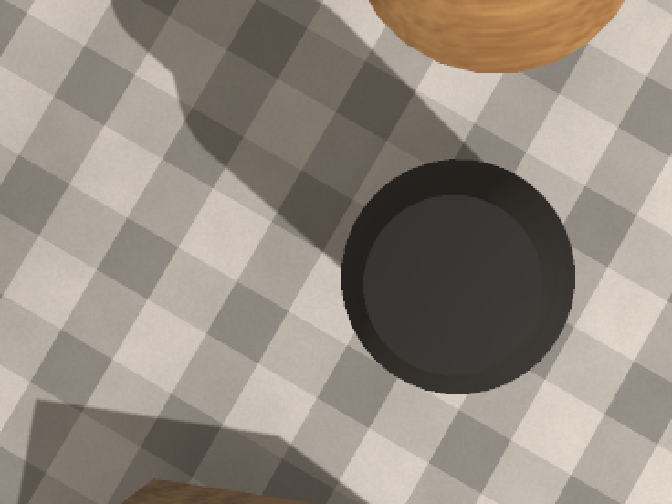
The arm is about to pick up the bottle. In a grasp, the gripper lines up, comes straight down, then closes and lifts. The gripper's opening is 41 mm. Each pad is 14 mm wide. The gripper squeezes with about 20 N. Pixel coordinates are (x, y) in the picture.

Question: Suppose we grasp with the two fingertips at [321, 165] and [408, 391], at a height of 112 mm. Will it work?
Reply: No.
